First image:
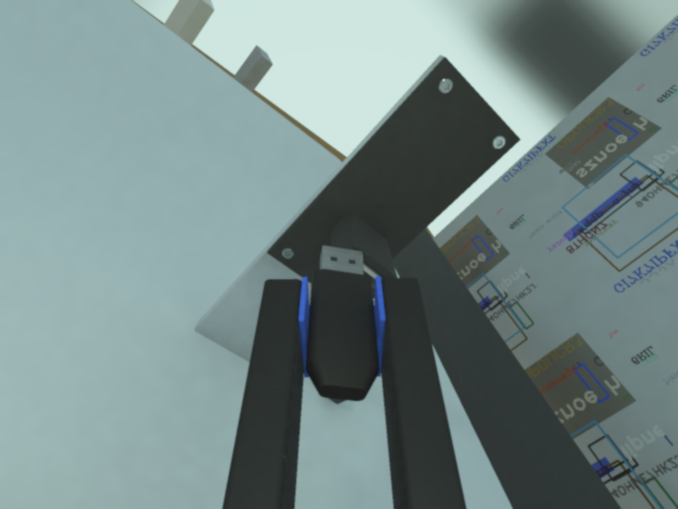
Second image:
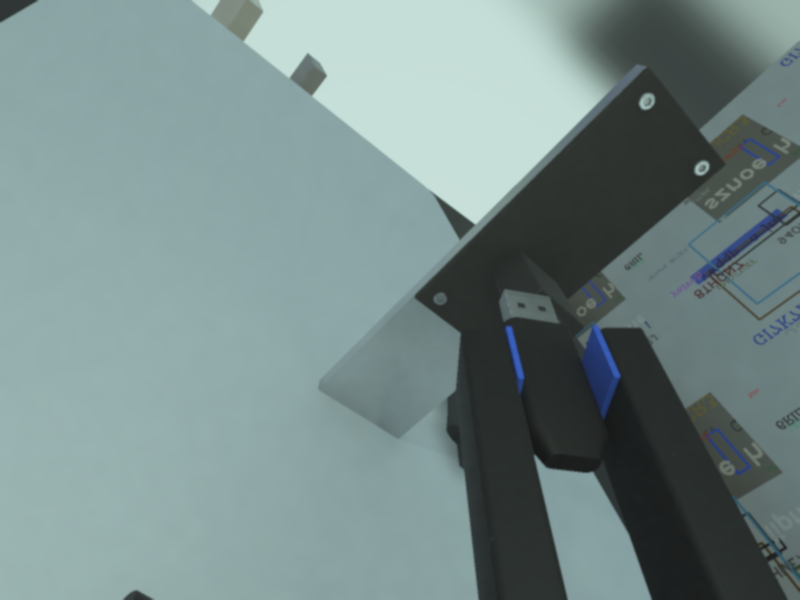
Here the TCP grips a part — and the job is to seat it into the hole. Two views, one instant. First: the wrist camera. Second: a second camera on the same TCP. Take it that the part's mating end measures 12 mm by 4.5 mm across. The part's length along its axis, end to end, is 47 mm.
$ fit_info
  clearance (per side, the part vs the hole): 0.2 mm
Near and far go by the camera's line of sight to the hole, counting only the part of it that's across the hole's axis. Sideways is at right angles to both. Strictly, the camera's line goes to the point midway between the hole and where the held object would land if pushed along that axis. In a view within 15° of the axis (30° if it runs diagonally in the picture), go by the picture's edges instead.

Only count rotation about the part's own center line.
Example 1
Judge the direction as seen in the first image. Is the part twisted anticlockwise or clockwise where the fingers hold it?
Clockwise
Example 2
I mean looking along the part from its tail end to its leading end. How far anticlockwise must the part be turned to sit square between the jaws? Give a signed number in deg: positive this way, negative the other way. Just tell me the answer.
+12.3
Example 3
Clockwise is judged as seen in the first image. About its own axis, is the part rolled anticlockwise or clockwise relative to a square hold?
Clockwise
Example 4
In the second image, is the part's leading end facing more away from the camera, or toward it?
Away
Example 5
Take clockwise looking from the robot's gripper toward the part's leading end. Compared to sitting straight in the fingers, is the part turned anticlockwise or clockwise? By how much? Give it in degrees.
Clockwise, 12.3 degrees
